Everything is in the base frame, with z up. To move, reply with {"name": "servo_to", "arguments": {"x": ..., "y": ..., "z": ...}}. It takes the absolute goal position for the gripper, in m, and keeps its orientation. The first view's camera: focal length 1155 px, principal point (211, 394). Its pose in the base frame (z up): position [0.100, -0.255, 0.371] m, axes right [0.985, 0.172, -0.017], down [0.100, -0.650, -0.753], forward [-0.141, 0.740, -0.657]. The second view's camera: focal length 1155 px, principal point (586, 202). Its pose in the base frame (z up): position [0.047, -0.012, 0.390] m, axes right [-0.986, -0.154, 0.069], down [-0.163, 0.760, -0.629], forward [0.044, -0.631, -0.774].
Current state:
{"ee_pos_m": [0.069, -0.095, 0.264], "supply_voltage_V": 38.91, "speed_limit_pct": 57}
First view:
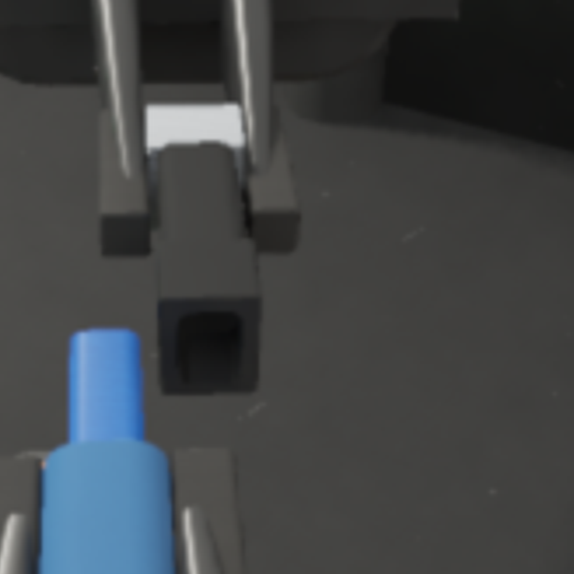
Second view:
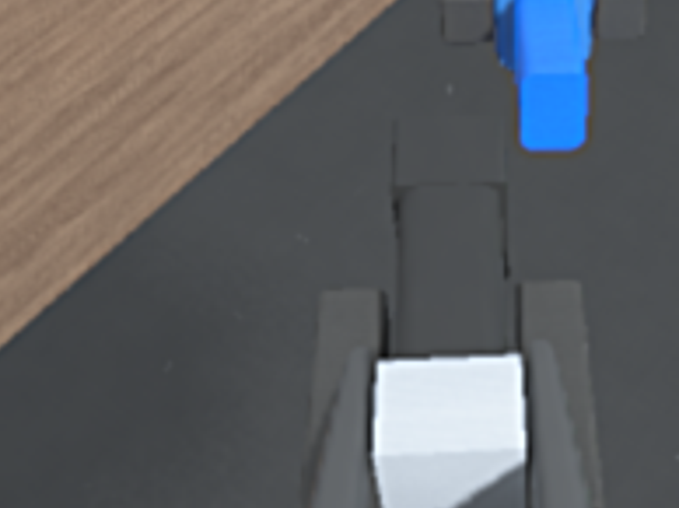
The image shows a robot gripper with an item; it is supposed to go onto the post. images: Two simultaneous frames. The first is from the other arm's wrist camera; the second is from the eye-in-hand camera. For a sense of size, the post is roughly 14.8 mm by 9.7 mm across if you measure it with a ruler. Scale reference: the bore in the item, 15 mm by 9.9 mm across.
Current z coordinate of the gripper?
0.264 m
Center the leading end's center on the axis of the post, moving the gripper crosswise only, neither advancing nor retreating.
{"name": "servo_to", "arguments": {"x": 0.054, "y": -0.099, "z": 0.268}}
